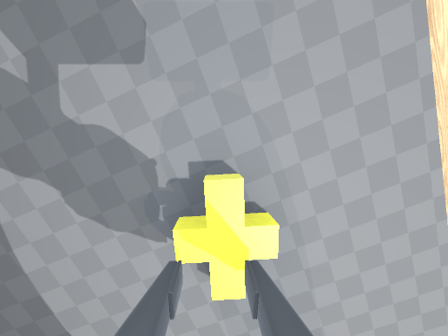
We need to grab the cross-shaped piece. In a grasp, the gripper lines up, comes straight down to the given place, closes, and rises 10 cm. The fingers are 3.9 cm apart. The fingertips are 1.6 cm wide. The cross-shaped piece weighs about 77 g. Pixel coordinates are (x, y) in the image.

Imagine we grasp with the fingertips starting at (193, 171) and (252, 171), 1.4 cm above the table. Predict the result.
It's held firmly, and lifts cleanly.
